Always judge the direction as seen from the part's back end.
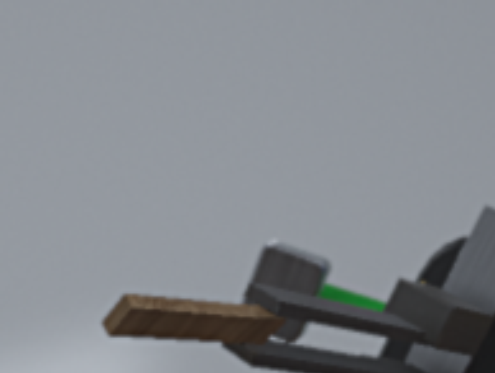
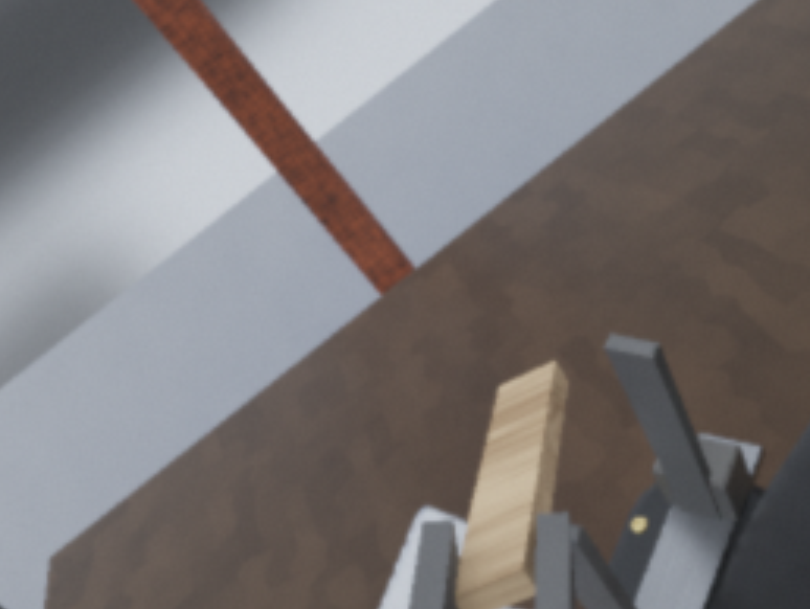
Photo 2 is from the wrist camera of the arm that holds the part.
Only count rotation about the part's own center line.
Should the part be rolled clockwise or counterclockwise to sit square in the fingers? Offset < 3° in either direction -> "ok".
clockwise
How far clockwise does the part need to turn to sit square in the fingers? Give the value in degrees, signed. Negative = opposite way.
25
